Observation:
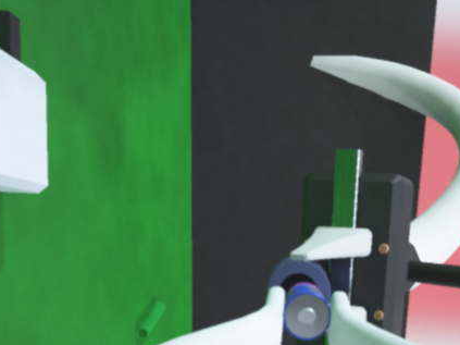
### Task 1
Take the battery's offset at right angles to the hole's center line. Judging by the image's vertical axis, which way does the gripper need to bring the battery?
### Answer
Up
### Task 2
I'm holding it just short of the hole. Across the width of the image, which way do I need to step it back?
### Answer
To the left.
